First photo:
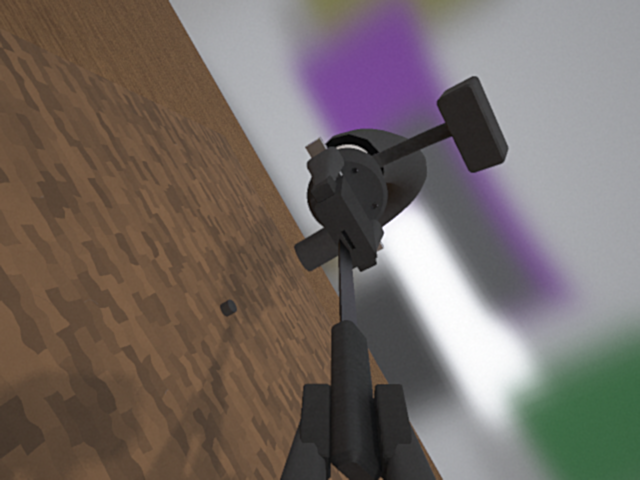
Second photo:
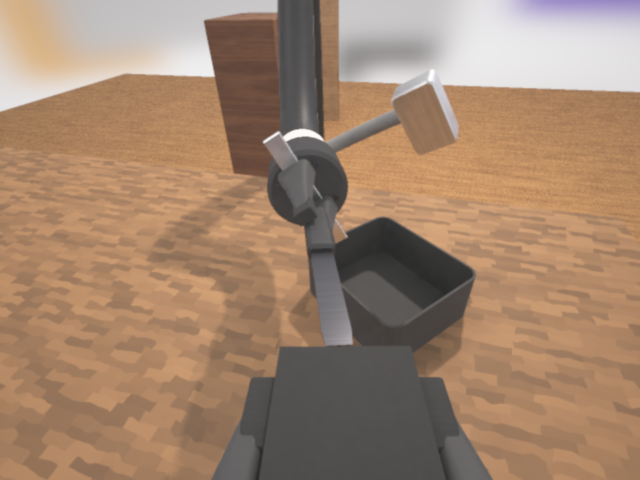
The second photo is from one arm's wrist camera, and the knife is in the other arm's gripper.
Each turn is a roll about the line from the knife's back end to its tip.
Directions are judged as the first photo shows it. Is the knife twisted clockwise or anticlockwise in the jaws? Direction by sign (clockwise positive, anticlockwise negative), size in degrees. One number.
-32

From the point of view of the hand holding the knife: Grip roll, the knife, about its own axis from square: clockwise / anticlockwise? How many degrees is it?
Anticlockwise, 32 deg
